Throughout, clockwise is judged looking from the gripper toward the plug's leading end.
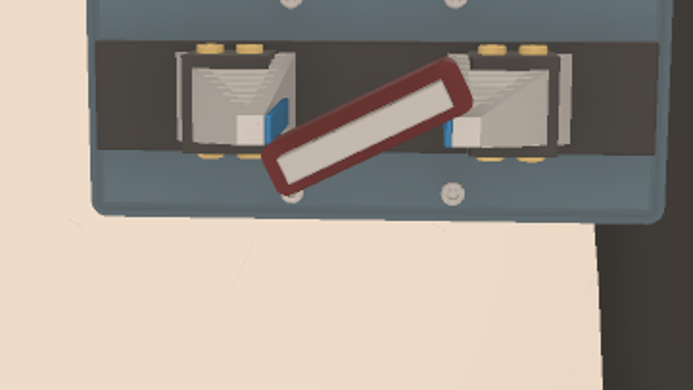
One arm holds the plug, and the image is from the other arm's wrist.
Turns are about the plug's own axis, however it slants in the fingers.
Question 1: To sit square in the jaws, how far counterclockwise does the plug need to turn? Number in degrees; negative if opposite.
+26
